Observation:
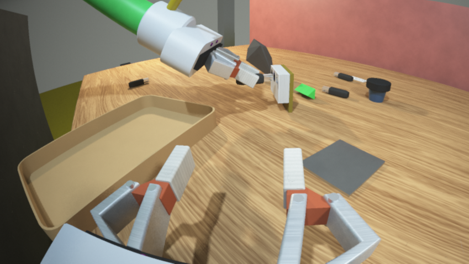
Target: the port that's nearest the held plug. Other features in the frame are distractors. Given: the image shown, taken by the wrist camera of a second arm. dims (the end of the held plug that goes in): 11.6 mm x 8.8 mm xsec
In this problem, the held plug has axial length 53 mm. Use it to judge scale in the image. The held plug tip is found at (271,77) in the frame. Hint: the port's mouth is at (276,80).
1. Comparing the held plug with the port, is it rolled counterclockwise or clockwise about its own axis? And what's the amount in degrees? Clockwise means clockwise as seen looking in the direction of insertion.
Unclear from this view: somewhere between 29 degrees clockwise and 30 degrees counterclockwise. A closer look or another angle would help.
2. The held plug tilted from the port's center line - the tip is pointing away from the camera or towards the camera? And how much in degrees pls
Can't tell exactly from this view: probably between 5 degrees away and 35 degrees away. A closer look or another angle would help.
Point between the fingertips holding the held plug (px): (256,79)
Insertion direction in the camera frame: [0.98, -0.06, 0.20]
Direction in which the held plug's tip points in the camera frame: [0.90, -0.11, 0.42]
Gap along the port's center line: 6.7 mm
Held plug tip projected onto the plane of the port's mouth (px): (276,77)
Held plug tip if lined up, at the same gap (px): (272,80)
